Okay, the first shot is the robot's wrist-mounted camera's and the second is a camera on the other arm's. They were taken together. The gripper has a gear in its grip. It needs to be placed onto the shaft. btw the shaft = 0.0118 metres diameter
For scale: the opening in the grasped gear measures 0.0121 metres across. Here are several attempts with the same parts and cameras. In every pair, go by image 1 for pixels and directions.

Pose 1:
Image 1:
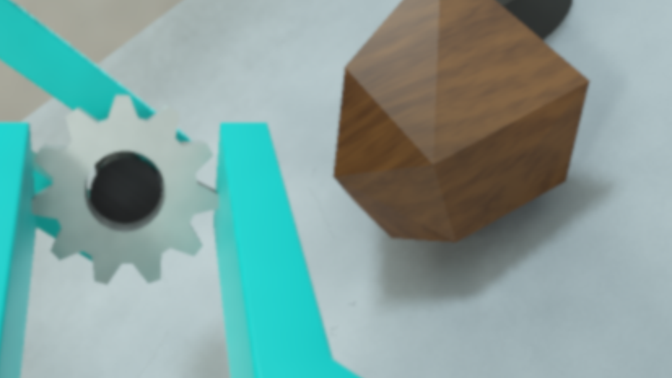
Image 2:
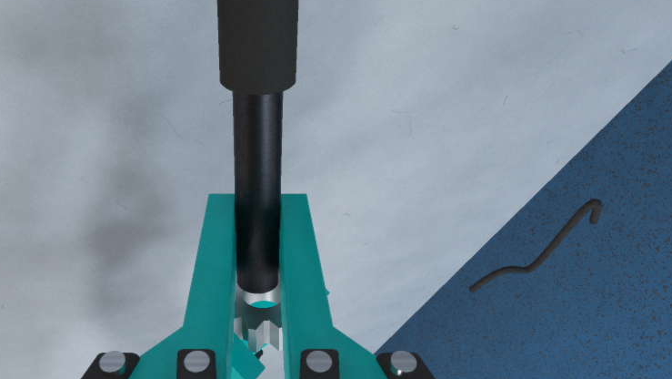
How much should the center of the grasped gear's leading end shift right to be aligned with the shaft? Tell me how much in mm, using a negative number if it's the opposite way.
0
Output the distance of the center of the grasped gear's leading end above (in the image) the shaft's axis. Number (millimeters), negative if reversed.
2
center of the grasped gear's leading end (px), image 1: [124, 185]
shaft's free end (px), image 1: [125, 194]
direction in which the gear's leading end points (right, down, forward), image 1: [-0.01, -0.01, 1.00]

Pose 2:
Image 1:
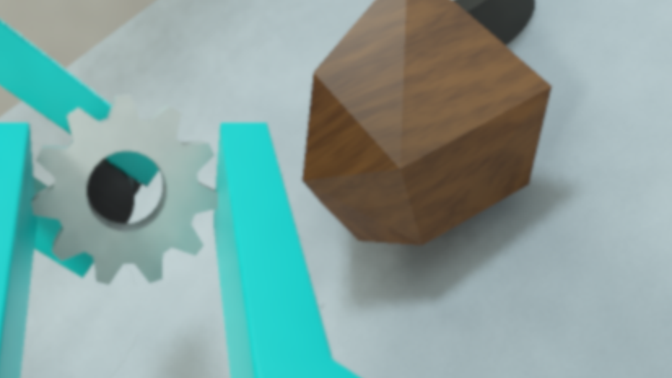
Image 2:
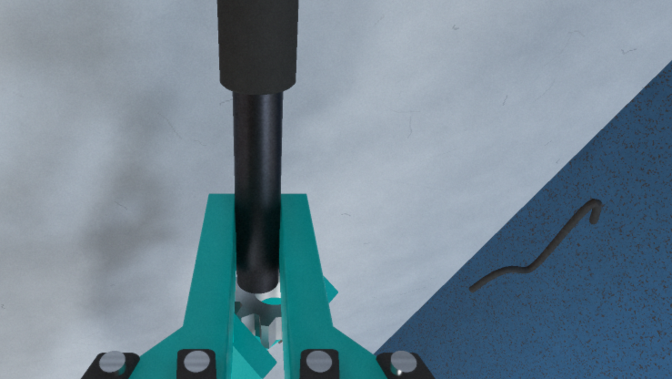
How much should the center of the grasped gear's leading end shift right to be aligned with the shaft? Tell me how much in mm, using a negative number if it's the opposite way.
-4
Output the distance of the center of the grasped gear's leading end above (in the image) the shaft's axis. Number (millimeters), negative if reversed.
3
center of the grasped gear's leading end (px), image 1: [124, 185]
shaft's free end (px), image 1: [98, 201]
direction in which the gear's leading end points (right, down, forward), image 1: [-0.06, -0.01, 1.00]

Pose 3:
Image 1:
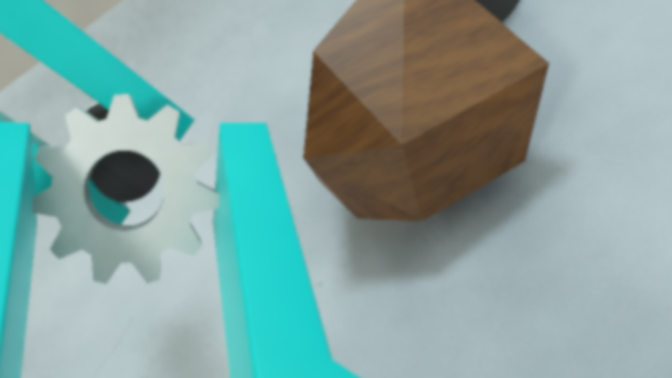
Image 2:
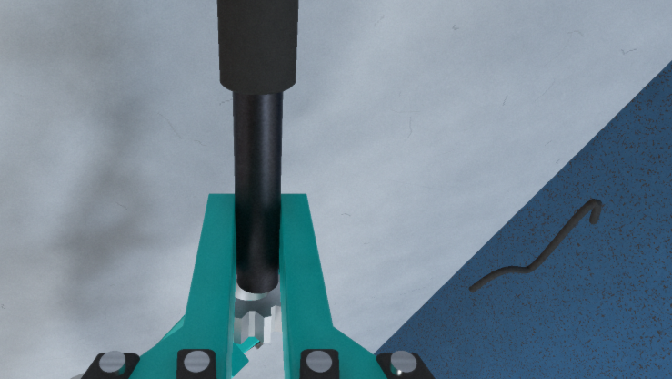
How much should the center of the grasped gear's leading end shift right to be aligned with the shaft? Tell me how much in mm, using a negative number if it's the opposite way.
0
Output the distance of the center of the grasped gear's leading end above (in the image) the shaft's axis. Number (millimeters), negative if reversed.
-3
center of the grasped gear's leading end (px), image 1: [126, 186]
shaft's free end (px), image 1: [125, 166]
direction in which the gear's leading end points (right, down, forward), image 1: [0.04, 0.03, 1.00]
